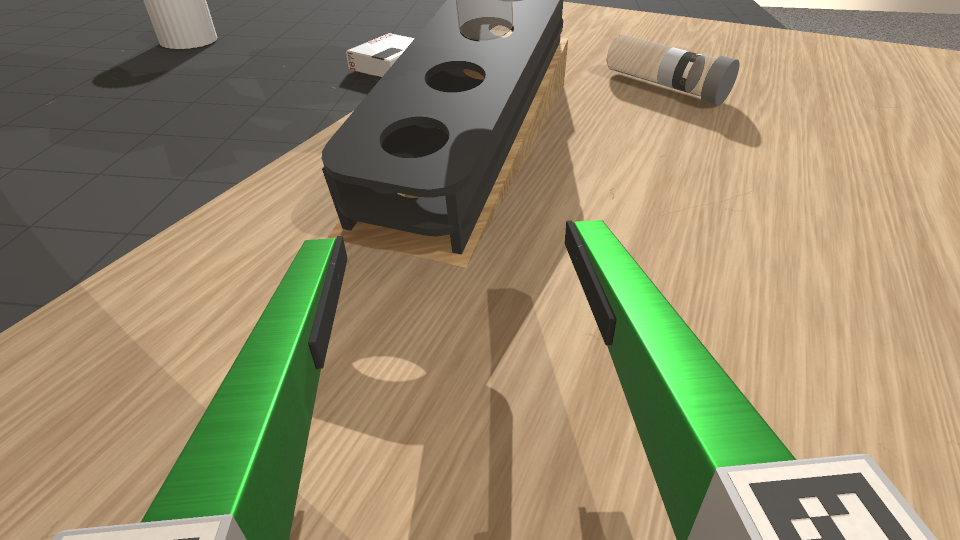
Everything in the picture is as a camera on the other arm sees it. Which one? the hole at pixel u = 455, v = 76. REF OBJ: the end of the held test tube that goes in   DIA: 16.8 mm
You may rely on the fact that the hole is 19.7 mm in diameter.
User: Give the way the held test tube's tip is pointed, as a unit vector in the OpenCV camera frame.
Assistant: [0.07, 0.63, 0.77]
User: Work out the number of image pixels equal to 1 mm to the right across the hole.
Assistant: 3.1
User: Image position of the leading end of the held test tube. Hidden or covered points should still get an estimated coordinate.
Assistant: [486, 28]
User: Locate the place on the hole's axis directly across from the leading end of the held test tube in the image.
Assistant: [452, 38]
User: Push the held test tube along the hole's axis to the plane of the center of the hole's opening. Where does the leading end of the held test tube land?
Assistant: [487, 65]
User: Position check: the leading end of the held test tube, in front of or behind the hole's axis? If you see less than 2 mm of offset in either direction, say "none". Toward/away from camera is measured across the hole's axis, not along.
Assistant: Behind
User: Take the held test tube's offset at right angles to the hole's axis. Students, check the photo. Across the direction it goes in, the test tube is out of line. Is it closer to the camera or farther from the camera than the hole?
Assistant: Farther
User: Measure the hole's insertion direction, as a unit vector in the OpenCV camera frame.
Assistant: [0.04, 0.65, 0.76]
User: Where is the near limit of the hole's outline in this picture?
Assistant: [455, 92]
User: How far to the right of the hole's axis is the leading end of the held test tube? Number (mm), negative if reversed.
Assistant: 11
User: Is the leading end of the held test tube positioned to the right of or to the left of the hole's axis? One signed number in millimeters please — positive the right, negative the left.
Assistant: 11
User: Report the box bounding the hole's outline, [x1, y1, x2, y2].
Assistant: [424, 60, 485, 92]
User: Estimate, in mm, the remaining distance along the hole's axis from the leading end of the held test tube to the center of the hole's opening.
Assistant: 12 mm
